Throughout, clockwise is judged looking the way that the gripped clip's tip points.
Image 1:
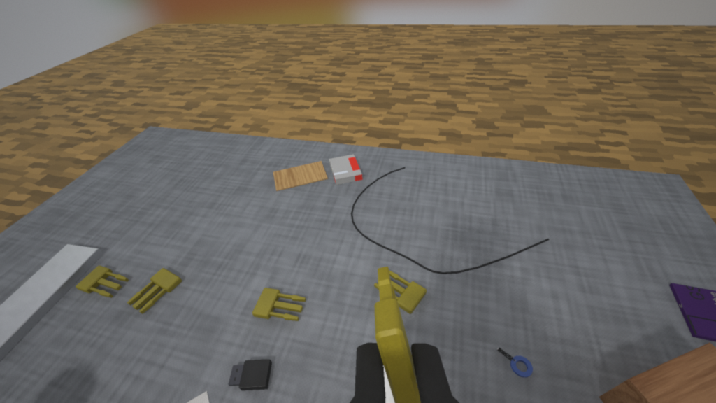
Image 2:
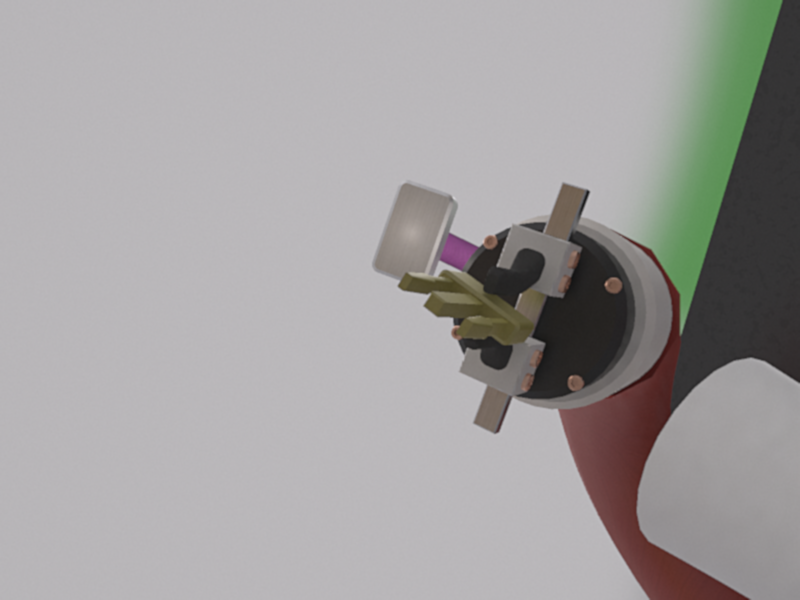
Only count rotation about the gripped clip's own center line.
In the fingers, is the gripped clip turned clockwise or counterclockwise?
counterclockwise
